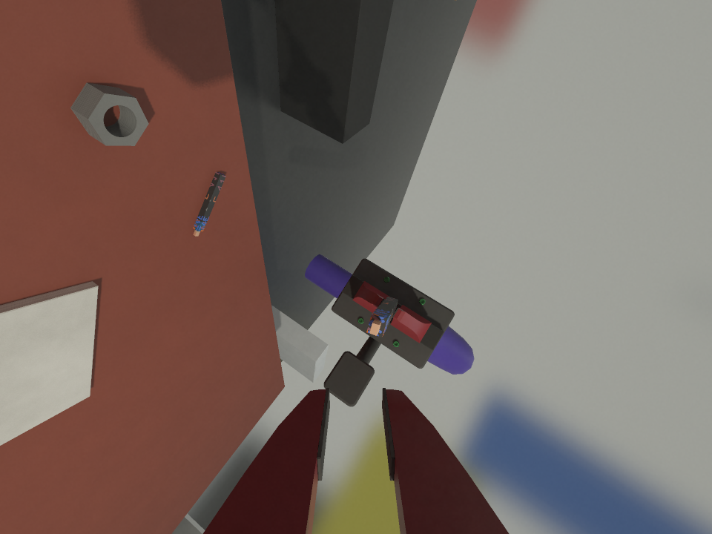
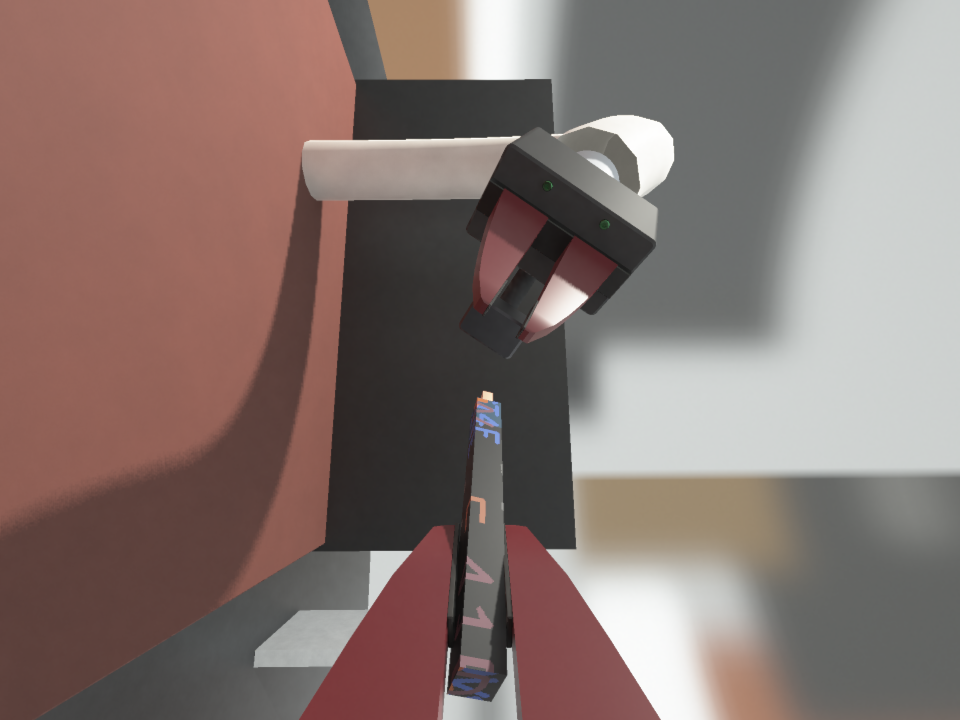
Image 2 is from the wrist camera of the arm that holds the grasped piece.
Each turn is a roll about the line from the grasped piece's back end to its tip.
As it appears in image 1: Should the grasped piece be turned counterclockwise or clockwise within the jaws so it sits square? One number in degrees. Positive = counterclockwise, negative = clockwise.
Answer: -15

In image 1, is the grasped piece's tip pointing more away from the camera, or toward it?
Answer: toward

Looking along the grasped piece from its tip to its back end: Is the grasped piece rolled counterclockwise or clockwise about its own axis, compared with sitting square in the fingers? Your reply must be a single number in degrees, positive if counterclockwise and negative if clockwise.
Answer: 15

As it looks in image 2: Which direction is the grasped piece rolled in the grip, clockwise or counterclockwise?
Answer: clockwise

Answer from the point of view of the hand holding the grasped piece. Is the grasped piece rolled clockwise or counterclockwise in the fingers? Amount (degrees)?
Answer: 15 deg clockwise
